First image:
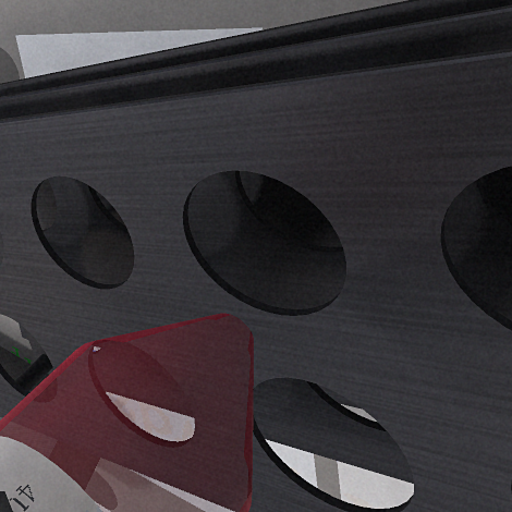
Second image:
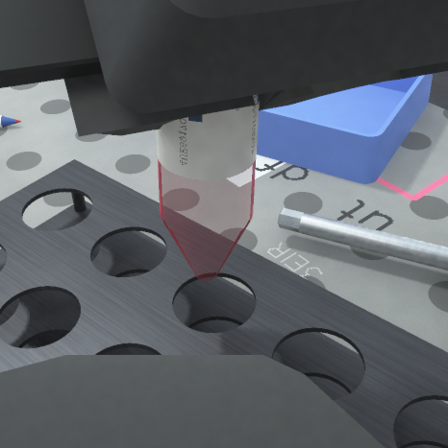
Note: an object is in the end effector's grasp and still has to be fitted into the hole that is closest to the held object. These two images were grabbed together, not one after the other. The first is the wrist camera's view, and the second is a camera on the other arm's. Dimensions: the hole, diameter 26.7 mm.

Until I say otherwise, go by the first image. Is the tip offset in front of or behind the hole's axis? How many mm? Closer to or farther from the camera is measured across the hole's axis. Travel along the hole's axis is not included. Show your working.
The first image: tip at (232, 333), hole at (257, 244)
The second image: tip at (206, 273), hole at (214, 301)
Let g be the gap along the axis, d the offset away from the first image's camera, and s the offset to the right in the first image
s ≈ 5.1 mm
In the first image it looks 12.6 mm out along the axis: 0.66 g + 0.75 d - 0.02 s = 12.6
In the second image it looks -1.9 mm across the axis (right is positive): -1.0 d + 0.05 s = -1.9
Solving: g = 16.8 mm, d = 2.2 mm
=> behind, 2.2 mm

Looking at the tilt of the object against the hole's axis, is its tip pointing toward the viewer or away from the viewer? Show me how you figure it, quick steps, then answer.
If it were straight, the object would be seen about 48° from end-on
It's seen about 45° from end-on
Its tail end leans 48 - 45 = 3° toward the viewer, so its tip points away from the viewer
=> away
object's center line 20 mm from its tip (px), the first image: (162, 418)
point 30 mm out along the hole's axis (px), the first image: (163, 353)
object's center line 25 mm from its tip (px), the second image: (206, 205)
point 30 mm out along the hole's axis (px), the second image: (210, 228)
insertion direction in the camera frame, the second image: [0.03, 0.81, 0.59]
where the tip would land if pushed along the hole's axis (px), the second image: (208, 313)
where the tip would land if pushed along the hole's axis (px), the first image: (278, 272)

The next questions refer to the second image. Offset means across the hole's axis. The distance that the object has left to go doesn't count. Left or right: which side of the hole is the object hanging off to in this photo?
left

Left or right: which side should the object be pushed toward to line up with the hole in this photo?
right
